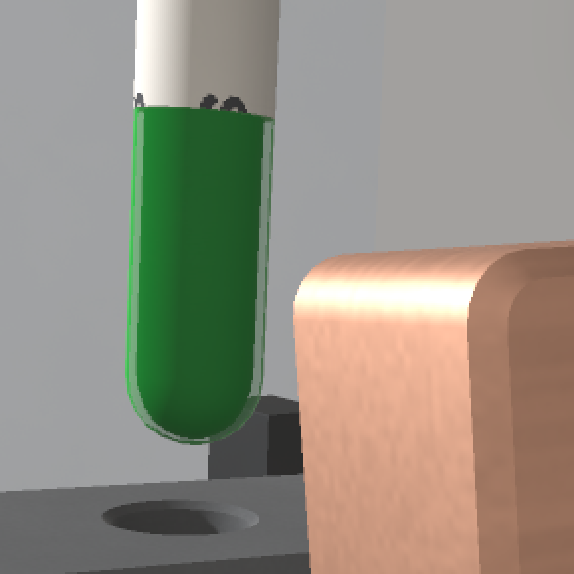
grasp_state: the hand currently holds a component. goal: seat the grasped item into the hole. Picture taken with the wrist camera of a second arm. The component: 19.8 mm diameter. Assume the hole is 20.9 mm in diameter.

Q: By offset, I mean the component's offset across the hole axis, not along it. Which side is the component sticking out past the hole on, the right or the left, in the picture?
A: right

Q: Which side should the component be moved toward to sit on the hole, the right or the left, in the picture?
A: left

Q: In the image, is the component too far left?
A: No

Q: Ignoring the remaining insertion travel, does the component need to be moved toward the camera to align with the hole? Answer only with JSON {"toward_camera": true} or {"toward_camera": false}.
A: {"toward_camera": false}

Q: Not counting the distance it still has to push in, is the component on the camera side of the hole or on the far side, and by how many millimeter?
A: On the camera side, 3.4 mm.

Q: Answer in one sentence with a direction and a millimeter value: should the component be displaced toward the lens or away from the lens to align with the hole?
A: It should be displaced 3.4 mm away from the lens.

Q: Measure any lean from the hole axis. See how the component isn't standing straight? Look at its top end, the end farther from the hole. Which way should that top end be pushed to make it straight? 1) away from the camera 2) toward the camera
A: 2

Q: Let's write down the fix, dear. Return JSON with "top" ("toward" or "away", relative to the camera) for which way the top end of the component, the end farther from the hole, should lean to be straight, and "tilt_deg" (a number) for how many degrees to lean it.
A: {"top": "toward", "tilt_deg": 4}

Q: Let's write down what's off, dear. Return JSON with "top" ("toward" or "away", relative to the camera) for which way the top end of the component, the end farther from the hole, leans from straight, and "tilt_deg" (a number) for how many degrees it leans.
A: {"top": "away", "tilt_deg": 4}
